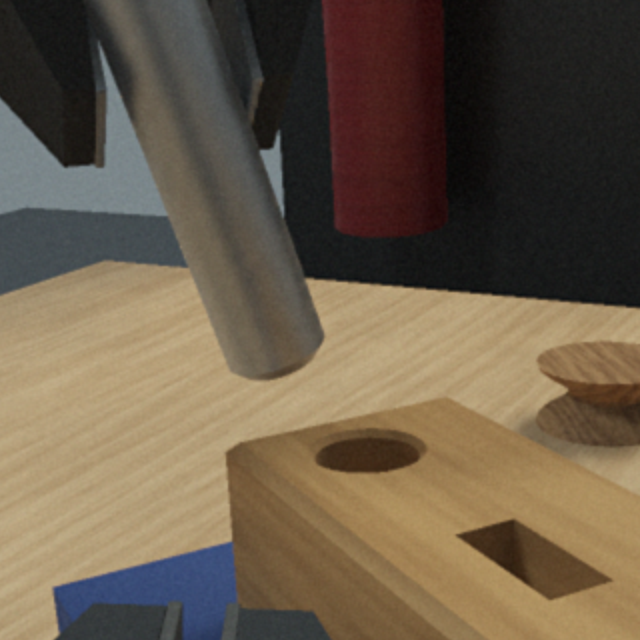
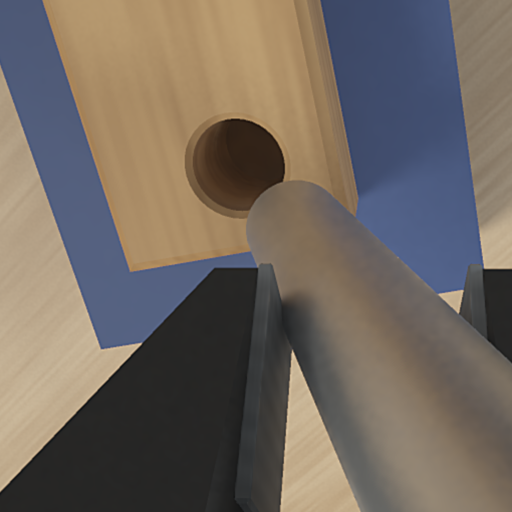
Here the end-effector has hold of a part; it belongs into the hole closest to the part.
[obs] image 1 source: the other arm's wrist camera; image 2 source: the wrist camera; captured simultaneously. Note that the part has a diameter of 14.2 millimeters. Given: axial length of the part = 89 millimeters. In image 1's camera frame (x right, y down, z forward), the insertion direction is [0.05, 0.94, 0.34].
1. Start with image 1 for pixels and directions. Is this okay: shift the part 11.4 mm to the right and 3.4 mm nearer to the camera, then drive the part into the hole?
No. Swing the part's rear end 16° to the right and 5° further from the camera, pivoting on its tip. Then make that move, and guide it straight in.

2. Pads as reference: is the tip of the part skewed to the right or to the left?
right

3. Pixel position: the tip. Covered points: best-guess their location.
[281, 363]

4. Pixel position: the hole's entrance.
[366, 449]

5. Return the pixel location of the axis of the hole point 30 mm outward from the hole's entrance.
[359, 238]

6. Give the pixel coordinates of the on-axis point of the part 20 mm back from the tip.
[231, 231]

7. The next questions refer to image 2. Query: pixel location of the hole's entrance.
[237, 166]

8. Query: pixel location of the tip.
[293, 226]

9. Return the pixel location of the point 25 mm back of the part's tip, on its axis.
[330, 279]

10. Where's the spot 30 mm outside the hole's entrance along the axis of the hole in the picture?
[189, 212]

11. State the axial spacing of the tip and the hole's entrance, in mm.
12.2

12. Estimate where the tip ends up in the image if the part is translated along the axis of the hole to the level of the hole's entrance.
[302, 206]

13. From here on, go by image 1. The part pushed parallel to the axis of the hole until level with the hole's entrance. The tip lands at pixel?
[286, 444]

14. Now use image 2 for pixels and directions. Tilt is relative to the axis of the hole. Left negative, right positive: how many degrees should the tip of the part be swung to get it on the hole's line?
17°

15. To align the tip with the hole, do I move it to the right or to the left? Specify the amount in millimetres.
10.1 mm left

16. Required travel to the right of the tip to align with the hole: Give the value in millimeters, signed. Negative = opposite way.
-10.1
